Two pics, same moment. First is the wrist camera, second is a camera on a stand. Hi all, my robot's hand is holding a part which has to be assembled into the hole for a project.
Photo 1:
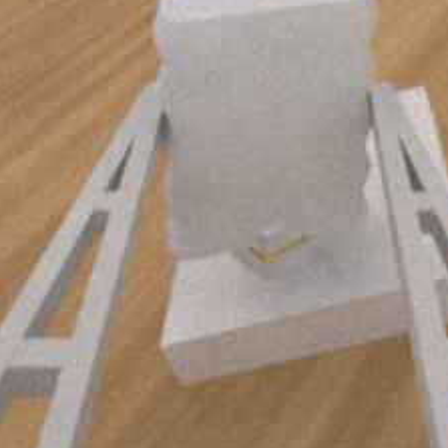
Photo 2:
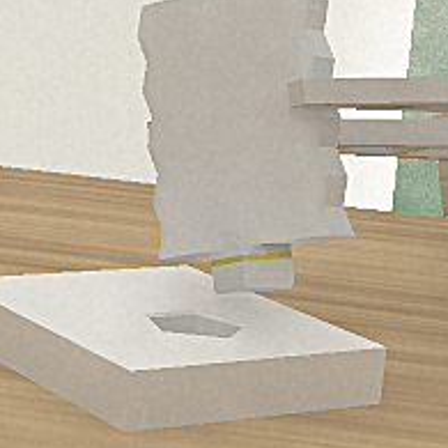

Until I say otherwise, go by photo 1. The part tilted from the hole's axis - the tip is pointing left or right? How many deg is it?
18.2 degrees left

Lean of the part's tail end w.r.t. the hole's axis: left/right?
Right

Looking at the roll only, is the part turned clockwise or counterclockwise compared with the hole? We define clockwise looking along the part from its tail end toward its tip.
Counterclockwise

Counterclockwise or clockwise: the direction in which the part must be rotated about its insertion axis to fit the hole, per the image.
clockwise

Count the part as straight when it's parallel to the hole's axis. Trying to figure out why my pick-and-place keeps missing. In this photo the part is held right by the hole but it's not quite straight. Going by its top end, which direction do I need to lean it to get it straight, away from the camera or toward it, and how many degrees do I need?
Away from the camera, 8.2°

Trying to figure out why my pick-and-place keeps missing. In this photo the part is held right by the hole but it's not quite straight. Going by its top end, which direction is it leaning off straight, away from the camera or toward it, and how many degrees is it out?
Toward the camera, 8.2°

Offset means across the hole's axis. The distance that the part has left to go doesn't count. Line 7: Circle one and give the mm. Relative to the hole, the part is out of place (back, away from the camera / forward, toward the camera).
Forward, toward the camera, 12.7 mm

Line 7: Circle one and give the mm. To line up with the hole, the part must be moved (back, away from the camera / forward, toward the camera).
Back, away from the camera, 12.7 mm
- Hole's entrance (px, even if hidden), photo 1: [276, 212]
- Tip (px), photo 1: [269, 247]
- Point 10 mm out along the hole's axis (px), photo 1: [259, 172]
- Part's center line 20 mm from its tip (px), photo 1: [268, 155]
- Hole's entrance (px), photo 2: [195, 323]
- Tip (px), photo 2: [258, 290]
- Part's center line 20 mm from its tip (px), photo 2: [246, 171]
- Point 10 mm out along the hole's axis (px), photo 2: [201, 263]
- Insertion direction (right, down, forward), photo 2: [-0.09, 0.99, 0.14]
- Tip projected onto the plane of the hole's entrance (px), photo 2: [255, 316]
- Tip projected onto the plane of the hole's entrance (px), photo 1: [278, 266]

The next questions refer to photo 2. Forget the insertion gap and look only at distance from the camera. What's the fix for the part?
Move it toward the camera.
